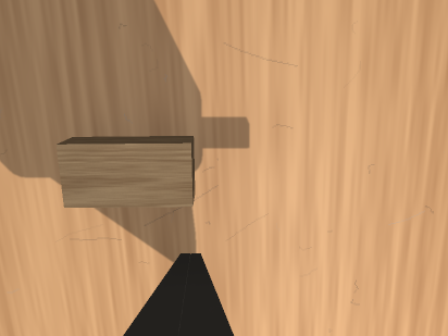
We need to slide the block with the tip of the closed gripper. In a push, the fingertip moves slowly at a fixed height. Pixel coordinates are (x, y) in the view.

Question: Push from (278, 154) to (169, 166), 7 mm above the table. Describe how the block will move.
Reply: It slides along with almost no turn.

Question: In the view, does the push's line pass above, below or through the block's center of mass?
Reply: Through it

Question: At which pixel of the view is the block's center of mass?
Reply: (130, 170)

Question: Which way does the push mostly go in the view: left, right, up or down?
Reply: left
